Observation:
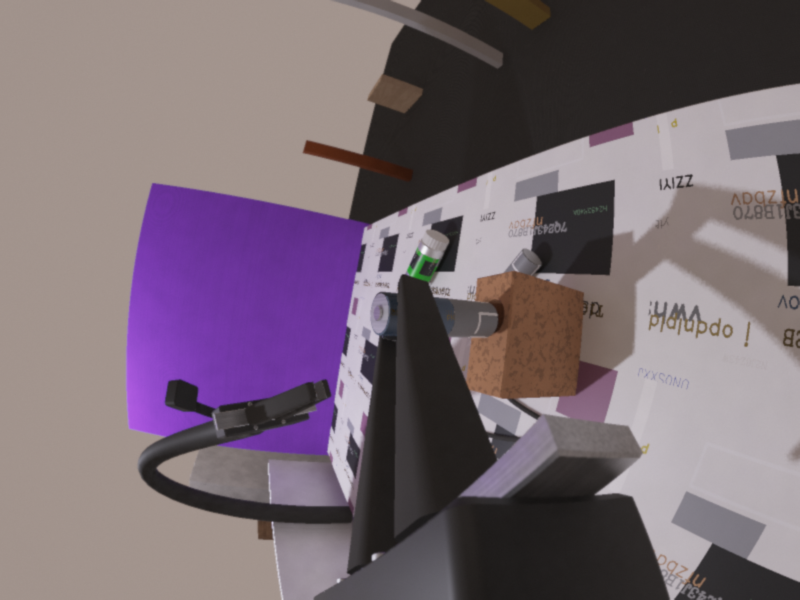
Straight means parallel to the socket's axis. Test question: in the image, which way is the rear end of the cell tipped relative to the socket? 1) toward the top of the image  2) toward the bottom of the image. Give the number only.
2

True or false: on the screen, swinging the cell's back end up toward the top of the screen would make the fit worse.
False

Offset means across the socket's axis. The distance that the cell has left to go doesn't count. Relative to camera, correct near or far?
Far

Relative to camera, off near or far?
Near

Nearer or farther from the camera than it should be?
nearer

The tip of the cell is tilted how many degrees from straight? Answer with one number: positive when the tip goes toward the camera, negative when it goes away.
-7.2°

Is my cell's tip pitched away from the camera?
Yes.

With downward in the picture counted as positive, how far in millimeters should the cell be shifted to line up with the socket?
-3 mm

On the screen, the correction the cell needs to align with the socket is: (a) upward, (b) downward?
(a) upward
